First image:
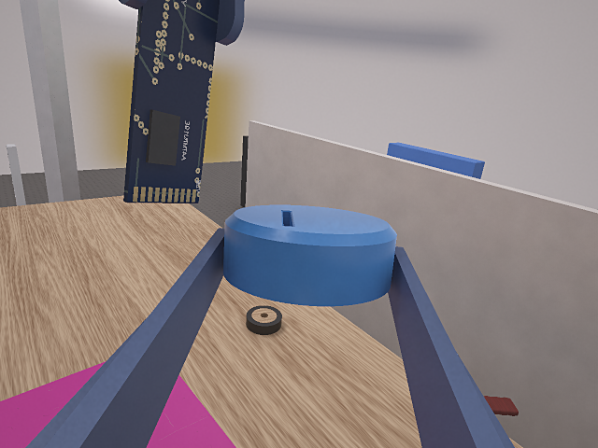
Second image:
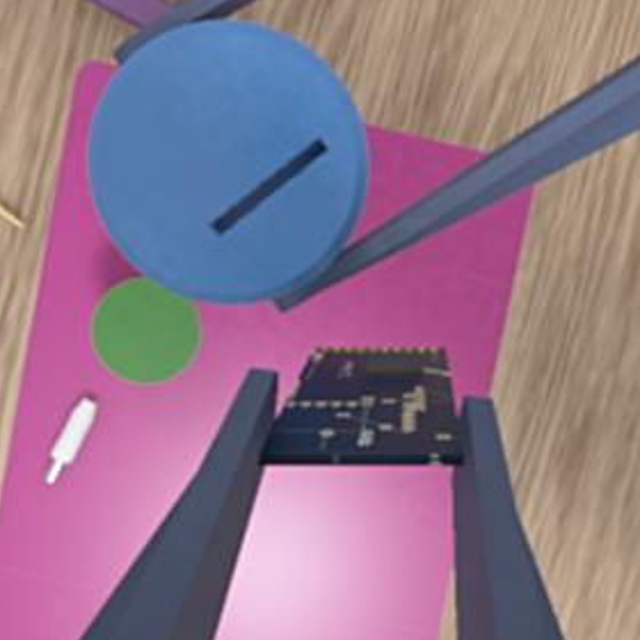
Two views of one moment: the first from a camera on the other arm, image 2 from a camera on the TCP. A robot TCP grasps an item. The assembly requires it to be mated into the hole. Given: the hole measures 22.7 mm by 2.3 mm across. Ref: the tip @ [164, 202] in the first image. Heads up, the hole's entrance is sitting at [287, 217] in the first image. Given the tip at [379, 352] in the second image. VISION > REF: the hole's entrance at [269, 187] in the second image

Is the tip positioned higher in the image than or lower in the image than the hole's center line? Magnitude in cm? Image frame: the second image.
2.71 cm lower
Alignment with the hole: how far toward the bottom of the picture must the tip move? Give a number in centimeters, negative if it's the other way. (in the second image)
-2.71
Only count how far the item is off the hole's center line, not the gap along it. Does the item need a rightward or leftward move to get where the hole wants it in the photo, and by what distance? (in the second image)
Leftward, 17.9 mm
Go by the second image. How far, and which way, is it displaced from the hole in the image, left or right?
17.9 mm right
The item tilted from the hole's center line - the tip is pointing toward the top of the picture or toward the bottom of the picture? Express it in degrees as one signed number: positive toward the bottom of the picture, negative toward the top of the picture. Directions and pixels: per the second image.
+1.4
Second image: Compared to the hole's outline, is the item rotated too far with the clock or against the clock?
with
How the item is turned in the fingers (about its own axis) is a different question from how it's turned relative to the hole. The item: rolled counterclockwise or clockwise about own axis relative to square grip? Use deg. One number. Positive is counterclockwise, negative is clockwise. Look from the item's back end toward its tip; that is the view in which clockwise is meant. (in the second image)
+7.8
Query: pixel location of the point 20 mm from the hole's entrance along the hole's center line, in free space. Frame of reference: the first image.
[292, 139]
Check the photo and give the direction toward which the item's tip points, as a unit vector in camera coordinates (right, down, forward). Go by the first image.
[-0.14, 0.98, 0.14]
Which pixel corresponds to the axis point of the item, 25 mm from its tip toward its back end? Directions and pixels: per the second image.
[373, 387]
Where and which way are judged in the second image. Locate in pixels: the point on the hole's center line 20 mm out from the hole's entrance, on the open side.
[259, 195]
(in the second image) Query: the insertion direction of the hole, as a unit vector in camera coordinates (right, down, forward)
[-0.03, -0.21, 0.98]
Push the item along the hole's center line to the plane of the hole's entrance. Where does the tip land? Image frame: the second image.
[379, 350]
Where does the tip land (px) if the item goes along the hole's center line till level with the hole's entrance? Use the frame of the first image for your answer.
[164, 208]
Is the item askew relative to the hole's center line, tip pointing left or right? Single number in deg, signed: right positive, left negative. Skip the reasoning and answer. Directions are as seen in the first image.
-4.3
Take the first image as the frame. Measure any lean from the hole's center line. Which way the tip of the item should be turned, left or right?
It should be turned to the right.
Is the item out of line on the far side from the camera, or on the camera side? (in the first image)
On the far side from the camera, 6.5 mm.
